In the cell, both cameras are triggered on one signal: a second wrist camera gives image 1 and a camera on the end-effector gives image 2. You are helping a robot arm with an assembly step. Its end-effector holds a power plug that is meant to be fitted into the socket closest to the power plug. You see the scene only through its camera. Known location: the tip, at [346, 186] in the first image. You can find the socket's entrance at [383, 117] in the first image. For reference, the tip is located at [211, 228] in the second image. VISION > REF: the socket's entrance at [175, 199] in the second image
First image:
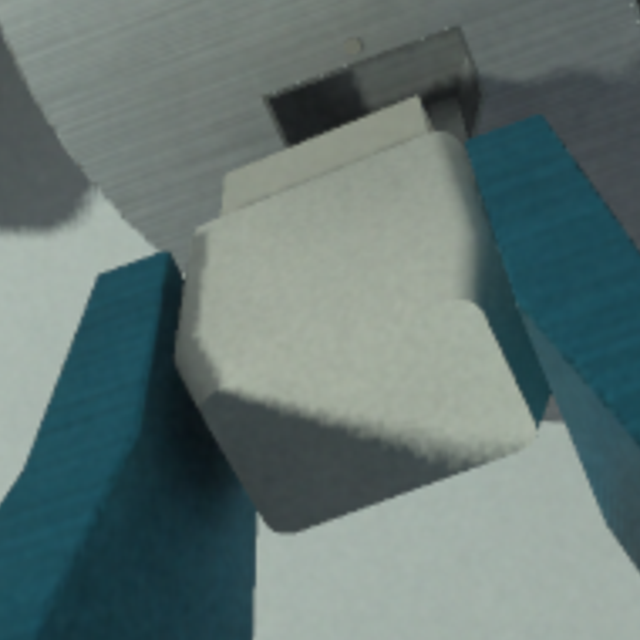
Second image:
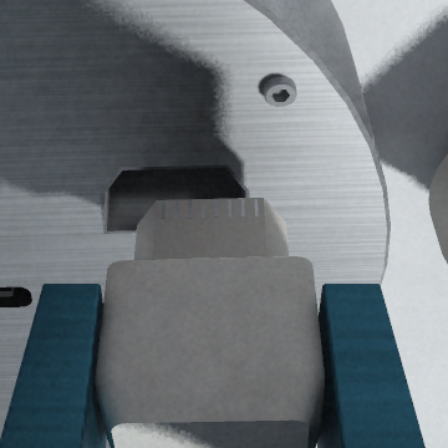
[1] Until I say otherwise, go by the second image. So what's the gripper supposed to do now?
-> Swing the power plug's tail end 2° right, pivoting on its tip. Twist it 2° clockwise, as seen from its tail end. Shift the power plug 5.8 mm left and 2.2 mm away from the camera. Then push it straight in.
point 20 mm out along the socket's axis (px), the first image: [393, 211]
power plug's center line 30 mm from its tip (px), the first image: [364, 363]
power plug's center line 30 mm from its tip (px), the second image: [211, 402]
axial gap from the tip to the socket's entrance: 8.5 mm
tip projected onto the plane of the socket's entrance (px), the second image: [209, 189]
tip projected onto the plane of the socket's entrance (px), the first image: [344, 148]
